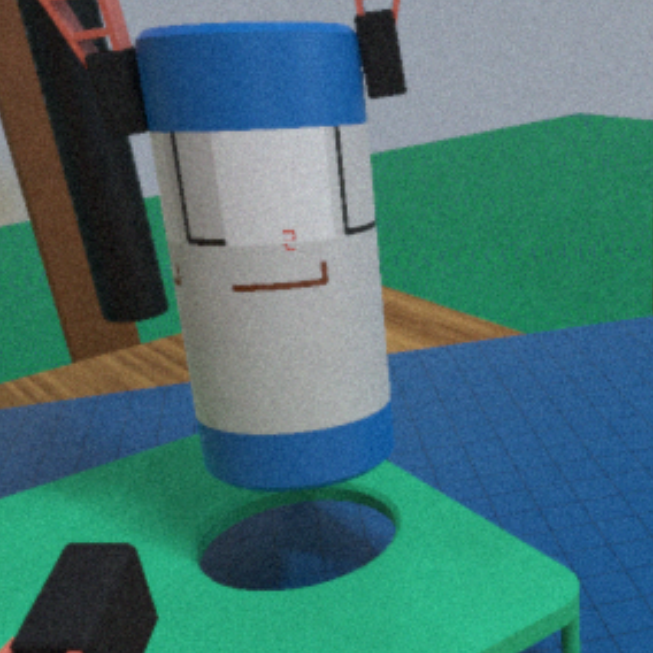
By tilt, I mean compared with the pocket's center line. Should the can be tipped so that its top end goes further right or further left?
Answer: left
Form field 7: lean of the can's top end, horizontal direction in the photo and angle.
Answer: Right, 3°
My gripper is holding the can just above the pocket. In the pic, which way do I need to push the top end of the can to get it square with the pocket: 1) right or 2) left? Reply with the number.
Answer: 2
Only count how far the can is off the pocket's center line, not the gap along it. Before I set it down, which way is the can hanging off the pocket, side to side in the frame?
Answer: Right
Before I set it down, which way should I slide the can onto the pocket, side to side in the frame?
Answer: Left
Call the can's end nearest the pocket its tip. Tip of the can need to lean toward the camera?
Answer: No
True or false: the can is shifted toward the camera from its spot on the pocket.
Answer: True
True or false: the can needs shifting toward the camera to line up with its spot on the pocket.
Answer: False
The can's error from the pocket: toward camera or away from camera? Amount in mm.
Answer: Toward camera, 8 mm.
